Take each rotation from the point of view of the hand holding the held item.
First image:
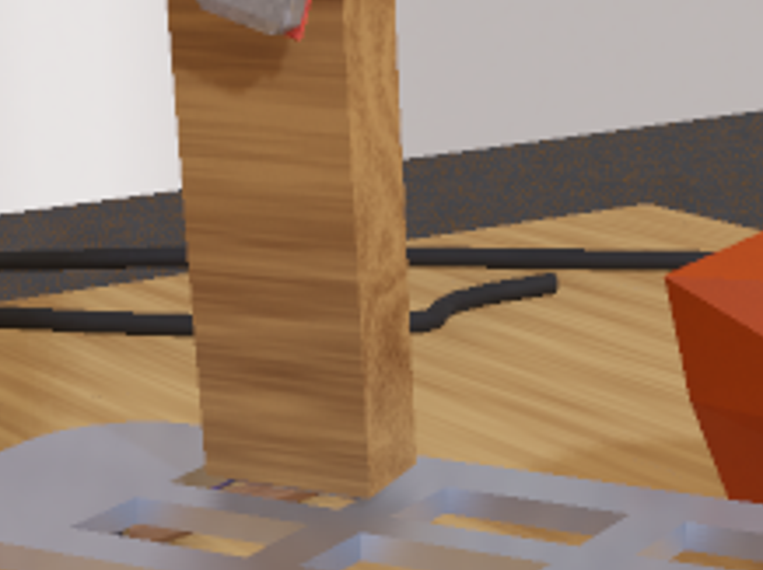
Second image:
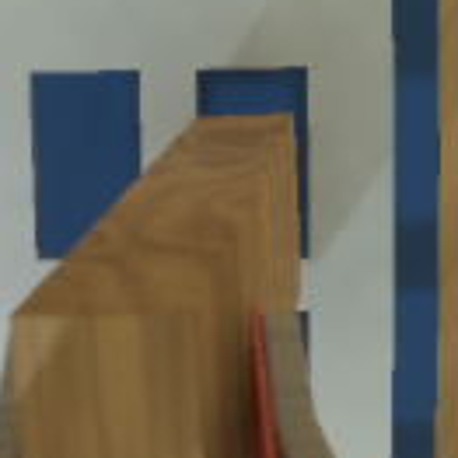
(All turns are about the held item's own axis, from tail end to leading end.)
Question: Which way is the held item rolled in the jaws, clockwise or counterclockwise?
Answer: Counterclockwise
